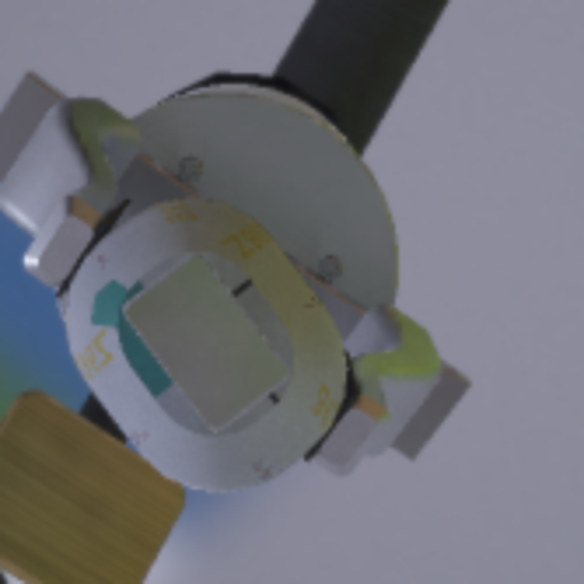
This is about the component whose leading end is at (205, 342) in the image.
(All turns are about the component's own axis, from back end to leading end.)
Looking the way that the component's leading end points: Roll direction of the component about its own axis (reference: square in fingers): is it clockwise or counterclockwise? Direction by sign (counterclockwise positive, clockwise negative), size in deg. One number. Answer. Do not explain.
19
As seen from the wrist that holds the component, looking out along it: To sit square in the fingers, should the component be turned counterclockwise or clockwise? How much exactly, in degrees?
Clockwise, 19 degrees
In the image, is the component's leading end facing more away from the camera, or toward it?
Toward
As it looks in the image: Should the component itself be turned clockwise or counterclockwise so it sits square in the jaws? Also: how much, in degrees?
Counterclockwise, 19 degrees
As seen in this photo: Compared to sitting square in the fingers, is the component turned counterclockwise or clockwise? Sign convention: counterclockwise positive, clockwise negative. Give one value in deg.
-19
